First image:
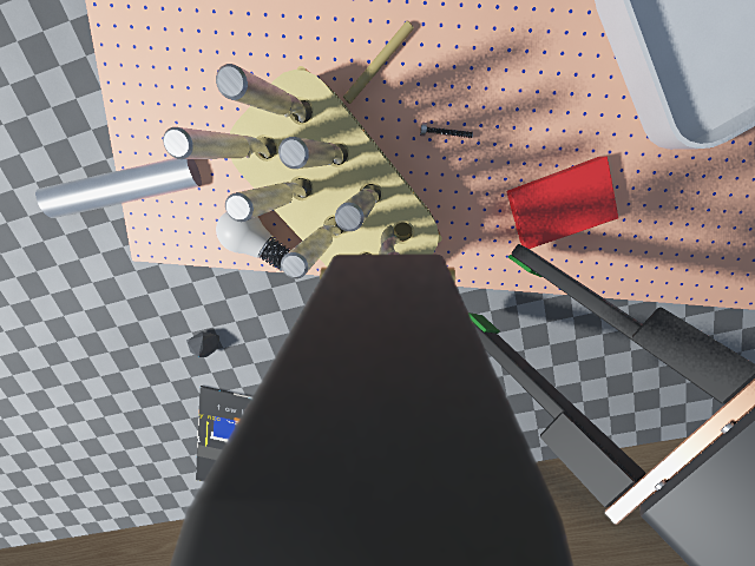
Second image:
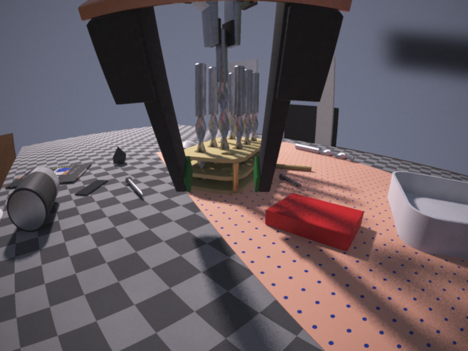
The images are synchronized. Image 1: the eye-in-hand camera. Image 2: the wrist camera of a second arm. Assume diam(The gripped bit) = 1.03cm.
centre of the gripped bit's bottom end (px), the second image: (224, 149)
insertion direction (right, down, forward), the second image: [-0.01, 0.95, 0.30]
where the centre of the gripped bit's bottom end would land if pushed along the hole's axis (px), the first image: (390, 232)
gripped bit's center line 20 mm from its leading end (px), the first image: (389, 243)
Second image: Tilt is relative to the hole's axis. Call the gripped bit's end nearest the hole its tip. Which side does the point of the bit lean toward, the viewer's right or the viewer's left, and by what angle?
The viewer's right, 2°
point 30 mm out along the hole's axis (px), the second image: (228, 120)
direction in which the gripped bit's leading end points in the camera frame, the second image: [0.02, 0.94, 0.35]
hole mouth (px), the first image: (402, 232)
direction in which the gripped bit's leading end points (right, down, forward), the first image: [0.02, -0.39, 0.92]
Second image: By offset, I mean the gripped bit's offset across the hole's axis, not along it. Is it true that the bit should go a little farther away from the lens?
No
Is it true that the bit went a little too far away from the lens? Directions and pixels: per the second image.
Yes
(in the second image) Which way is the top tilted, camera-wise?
Toward the camera.
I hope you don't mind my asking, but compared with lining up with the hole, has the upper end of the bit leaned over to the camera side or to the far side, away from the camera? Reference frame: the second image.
Camera side
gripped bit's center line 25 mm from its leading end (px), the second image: (223, 122)
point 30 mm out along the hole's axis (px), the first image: (402, 244)
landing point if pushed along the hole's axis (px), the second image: (224, 152)
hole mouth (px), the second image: (228, 153)
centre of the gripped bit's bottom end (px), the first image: (390, 233)
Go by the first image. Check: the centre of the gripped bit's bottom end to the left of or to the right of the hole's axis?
left
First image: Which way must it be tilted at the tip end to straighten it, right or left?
right
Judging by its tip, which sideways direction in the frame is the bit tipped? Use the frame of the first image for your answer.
Left
